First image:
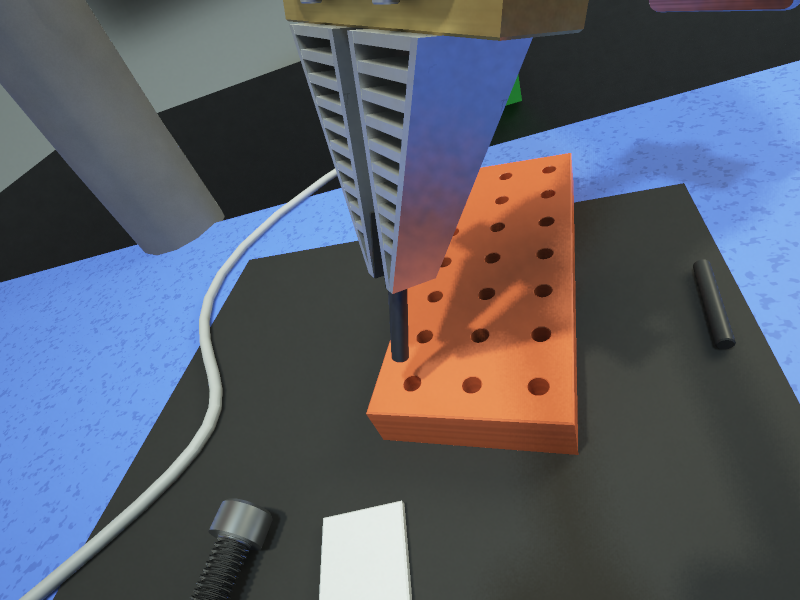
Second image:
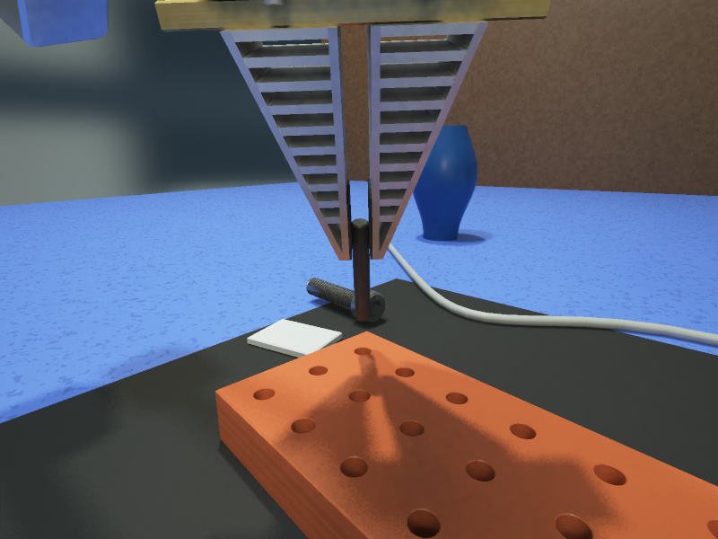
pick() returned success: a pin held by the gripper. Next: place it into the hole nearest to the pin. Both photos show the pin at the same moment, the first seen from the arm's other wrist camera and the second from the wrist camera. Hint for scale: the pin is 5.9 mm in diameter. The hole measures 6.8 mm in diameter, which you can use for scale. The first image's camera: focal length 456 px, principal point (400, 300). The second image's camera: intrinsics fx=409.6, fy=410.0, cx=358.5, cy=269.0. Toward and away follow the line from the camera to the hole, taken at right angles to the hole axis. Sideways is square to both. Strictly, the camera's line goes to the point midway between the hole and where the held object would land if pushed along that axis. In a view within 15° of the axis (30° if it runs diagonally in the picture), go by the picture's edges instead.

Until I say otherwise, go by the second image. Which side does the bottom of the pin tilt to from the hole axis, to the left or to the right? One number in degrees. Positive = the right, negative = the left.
1
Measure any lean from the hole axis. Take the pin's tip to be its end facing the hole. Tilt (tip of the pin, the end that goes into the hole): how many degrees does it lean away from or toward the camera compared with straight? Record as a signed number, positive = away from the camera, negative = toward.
19°
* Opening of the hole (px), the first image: (412, 383)
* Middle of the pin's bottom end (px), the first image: (400, 357)
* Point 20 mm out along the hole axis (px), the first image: (394, 348)
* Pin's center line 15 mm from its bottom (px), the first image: (398, 322)
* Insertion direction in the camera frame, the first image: [0.31, 0.69, 0.65]
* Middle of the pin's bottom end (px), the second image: (362, 316)
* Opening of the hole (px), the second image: (362, 350)
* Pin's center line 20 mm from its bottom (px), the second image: (361, 273)
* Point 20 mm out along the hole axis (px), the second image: (362, 303)
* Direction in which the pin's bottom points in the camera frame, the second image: [0.03, 0.83, 0.56]
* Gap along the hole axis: 14.6 mm
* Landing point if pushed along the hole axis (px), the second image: (362, 351)
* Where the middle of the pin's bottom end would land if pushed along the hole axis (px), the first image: (412, 382)
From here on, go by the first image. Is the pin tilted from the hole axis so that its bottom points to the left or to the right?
Left
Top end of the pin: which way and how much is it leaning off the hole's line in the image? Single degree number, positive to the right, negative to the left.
18°
